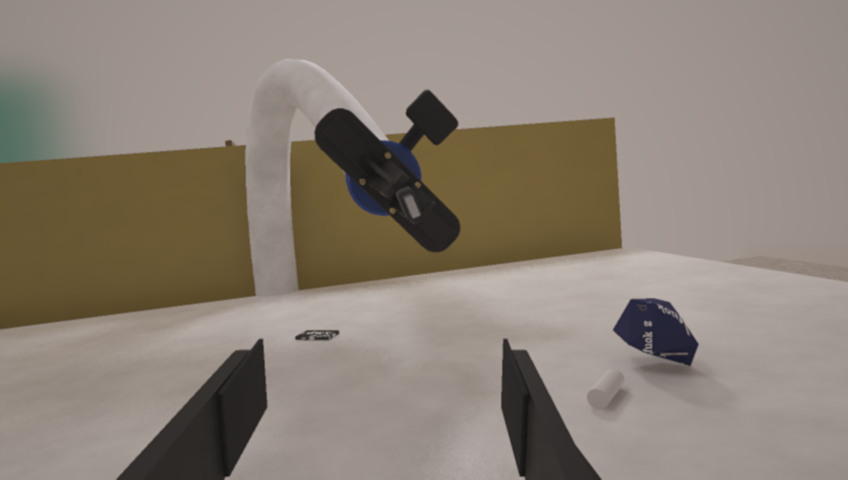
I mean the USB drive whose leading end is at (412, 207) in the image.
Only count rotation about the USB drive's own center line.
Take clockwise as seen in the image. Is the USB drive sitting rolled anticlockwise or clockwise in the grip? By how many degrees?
22° clockwise
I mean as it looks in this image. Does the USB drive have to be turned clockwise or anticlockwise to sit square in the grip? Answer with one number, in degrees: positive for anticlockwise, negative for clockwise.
22
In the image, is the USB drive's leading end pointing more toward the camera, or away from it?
toward
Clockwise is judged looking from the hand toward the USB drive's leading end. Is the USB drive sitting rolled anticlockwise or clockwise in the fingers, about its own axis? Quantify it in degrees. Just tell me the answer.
22° anticlockwise
